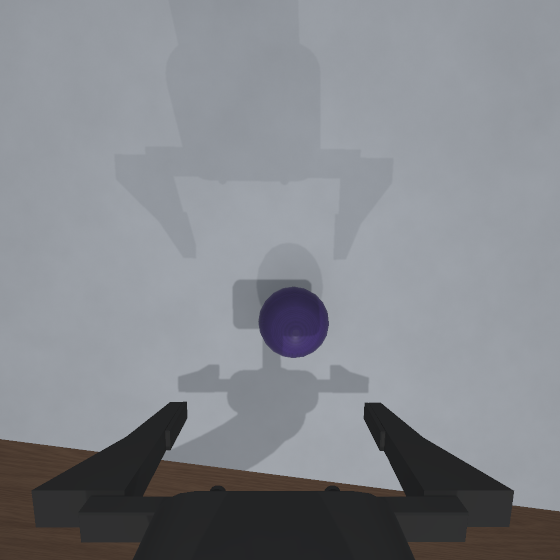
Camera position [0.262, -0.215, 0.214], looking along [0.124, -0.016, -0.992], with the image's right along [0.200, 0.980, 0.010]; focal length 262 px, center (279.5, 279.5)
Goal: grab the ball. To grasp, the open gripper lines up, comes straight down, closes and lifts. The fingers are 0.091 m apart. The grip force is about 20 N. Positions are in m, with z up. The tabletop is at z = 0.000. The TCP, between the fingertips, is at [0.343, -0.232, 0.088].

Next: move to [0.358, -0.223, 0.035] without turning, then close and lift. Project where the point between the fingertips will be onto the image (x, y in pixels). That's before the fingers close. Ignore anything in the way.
[292, 380]

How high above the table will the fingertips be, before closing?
0.035 m

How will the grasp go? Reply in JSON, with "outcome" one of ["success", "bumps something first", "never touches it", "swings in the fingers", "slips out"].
{"outcome": "never touches it"}

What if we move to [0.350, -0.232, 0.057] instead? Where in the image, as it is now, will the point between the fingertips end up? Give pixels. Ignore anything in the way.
[278, 388]

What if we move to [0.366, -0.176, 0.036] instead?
[358, 377]

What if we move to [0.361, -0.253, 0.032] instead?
[253, 389]

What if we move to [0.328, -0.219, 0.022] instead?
[288, 333]
